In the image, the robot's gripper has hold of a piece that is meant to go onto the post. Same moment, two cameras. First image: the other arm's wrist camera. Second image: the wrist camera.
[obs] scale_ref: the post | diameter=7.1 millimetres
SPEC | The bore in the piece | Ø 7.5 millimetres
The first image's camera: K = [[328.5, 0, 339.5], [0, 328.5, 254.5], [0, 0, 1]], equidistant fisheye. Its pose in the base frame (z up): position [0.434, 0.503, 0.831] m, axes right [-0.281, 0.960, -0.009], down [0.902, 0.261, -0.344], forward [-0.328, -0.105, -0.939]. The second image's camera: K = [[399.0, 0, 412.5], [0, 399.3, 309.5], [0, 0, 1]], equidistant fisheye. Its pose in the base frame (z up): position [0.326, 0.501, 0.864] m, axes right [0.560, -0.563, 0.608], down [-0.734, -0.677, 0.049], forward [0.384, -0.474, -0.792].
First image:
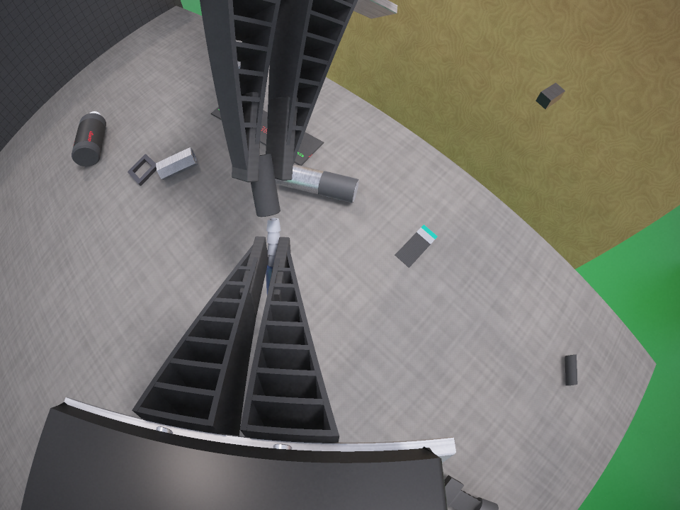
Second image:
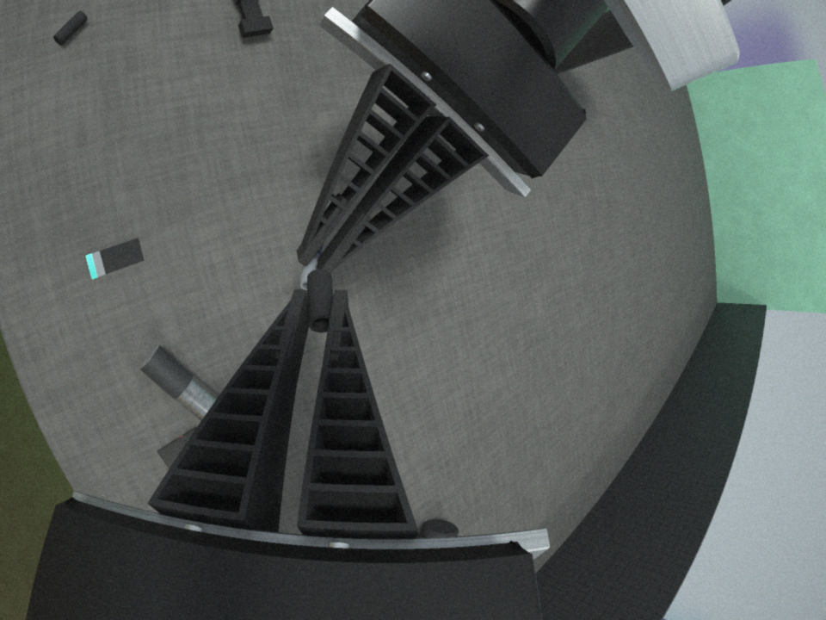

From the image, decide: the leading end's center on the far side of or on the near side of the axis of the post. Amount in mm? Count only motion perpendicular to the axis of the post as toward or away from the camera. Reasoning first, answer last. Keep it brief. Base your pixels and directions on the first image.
The first image: leading end at [268, 213], post at [273, 219]
The second image: leading end at [319, 277], post at [306, 285]
Let g be the gap along the axis, d the offset away from the first image's camera, and s the offset to the right in the first image
s ≈ -2.2 mm
In the first image it looks 2.6 mm out along the axis: 0.97 g + 0.24 d = 2.6
In the second image it looks -4.5 mm out along the axis: 0.66 g + 0.73 d - 0.19 s = -4.5
Solving: g = 5.6 mm, d = -11.8 mm
Final answer: 11.8 mm to the near side
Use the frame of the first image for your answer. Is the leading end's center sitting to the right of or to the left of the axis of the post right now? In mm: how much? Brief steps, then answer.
Leading end at [268, 213], post at [273, 219]
Gap along the axis ≈ 5.6 mm
Pushed straight on, it lands at [268, 225]
Its miss has a component of 4.6 px left
Scale that way ≈ 2.12 px/mm
Offset = 4.6 / 2.12 = 2.2 mm
Final answer: 2.2 mm left
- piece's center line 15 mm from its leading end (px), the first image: [262, 180]
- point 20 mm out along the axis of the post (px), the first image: [273, 178]
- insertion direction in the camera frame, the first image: [-0.04, 0.94, 0.35]
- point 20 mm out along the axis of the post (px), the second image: [300, 315]
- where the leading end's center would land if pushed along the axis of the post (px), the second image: [320, 269]
